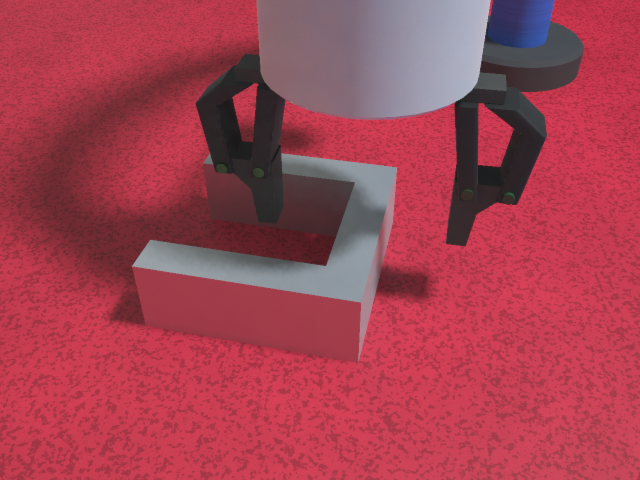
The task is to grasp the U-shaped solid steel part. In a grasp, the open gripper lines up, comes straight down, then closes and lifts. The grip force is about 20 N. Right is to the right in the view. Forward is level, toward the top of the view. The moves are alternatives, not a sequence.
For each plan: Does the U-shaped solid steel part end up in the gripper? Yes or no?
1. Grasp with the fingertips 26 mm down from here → Yes
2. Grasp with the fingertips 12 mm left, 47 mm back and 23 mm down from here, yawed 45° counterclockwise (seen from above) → No
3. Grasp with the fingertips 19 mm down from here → Yes
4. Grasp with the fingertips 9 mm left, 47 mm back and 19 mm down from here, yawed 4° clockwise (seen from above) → No
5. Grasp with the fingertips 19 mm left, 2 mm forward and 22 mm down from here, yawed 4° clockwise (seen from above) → Yes
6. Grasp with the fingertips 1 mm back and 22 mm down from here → Yes
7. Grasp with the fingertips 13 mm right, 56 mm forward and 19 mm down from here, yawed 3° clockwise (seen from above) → No
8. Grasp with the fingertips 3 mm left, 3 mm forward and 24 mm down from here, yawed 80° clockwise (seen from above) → No
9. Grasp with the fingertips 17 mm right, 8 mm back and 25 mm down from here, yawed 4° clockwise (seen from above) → Yes
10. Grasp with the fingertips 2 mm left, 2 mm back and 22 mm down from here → Yes
